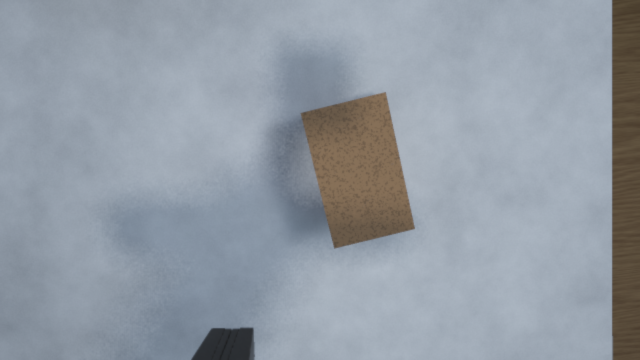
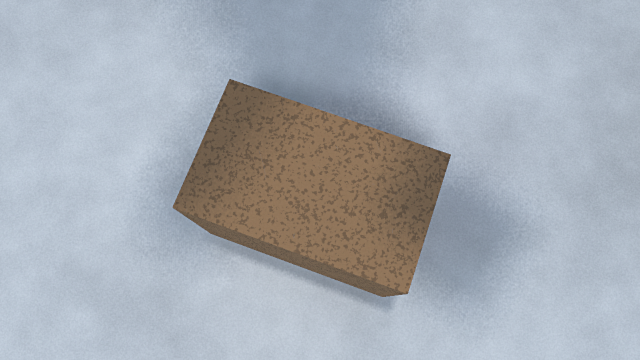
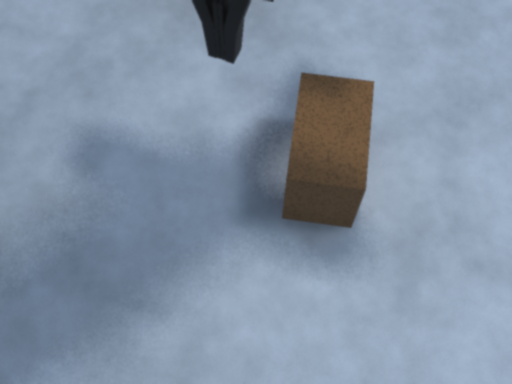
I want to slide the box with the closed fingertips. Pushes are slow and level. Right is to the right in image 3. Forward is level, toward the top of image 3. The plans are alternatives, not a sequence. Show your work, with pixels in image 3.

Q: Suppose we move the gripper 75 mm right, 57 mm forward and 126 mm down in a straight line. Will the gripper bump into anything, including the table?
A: Path of the gripper's tip: [224, 51] to [335, 100]
Height above the table: 172 mm to 46 mm
After 134 mm, a finger hits the box at [323, 101].
Answer: Yes.

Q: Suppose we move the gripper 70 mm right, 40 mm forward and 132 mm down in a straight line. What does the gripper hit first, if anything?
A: Path of the gripper's tip: [224, 51] to [328, 124]
Height above the table: 172 mm to 40 mm
After 125 mm, a finger hits the box at [314, 120].
Answer: The box

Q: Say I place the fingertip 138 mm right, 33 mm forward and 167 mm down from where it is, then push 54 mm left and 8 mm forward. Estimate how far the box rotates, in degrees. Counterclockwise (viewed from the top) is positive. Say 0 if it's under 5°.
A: Center of mass: [326, 151]
Path: [411, 156] to [340, 147]
Looking along the push, its line passes 22 mm right of the center of mass.
Pushing on the right turns it counterclockwise.
Answer: 30

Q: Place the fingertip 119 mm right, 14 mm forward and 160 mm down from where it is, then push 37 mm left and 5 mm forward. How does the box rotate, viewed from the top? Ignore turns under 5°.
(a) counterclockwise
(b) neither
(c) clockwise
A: Center of mass: [326, 151]
Path: [390, 173] to [341, 166]
Looking along the push, its line passes 1 mm right of the center of mass.
That leaves almost no lever to turn it.
Answer: b
